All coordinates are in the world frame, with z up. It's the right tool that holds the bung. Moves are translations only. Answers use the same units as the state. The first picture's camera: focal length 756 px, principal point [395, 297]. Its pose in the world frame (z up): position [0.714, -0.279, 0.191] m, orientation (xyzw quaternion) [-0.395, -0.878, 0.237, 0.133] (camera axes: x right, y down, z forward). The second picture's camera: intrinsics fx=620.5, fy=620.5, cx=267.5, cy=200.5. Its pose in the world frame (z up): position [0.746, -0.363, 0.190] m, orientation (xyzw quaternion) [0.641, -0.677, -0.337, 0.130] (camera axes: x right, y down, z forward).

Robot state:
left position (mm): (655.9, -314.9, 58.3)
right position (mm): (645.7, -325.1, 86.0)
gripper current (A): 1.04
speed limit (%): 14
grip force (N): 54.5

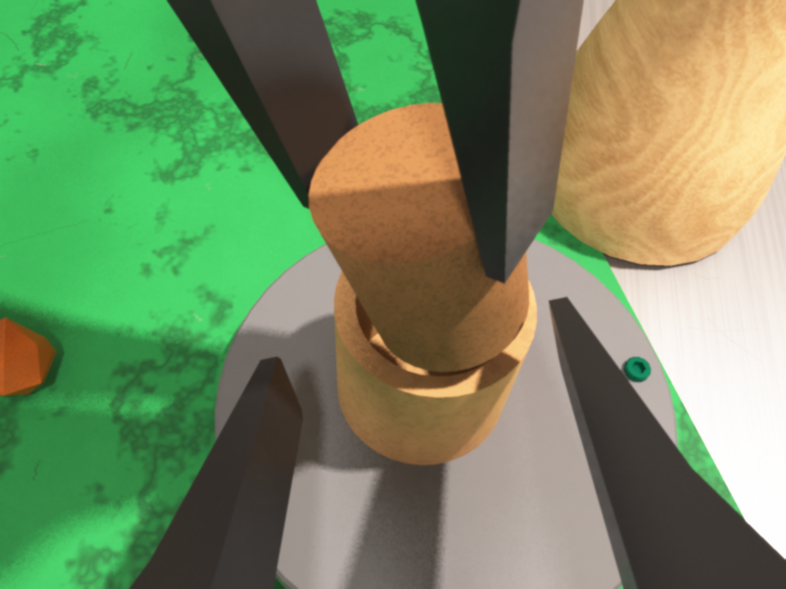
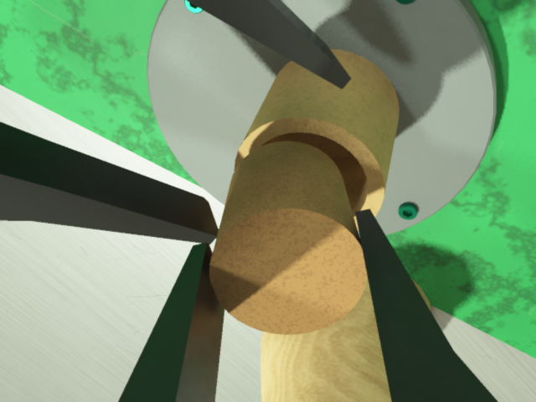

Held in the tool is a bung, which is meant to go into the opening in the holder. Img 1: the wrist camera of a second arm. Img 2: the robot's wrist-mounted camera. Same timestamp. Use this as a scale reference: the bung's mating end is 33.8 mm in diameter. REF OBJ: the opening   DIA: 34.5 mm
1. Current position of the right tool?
(645.7, -325.1, 86.0)
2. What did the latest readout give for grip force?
54.5 N
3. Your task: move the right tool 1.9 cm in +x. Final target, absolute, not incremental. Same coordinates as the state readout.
(664.7, -325.1, 86.0)
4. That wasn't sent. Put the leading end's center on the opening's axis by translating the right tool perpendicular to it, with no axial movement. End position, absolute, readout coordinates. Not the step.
(644.4, -329.4, 86.0)
